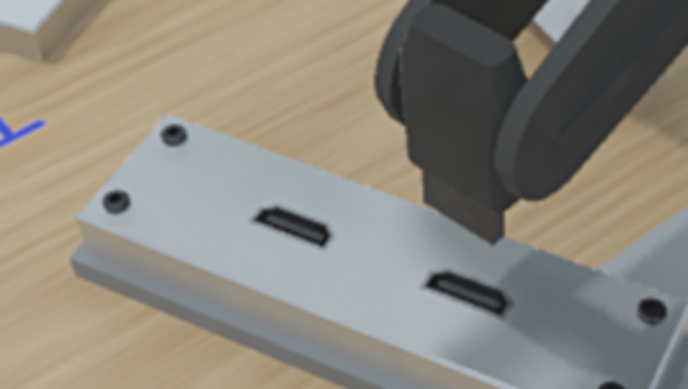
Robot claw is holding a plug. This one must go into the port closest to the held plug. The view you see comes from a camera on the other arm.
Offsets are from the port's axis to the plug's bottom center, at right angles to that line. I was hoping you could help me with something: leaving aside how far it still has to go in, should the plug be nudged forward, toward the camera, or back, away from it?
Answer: back
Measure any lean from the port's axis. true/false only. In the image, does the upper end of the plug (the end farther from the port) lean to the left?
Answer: true
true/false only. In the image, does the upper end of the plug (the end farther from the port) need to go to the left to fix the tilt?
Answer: false
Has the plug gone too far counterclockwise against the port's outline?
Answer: No
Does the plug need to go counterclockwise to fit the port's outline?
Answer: Yes
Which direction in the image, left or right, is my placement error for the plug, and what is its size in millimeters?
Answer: Left, 1 mm
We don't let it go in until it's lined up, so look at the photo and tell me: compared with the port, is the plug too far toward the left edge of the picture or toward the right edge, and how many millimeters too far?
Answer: Toward the left edge, 1 mm
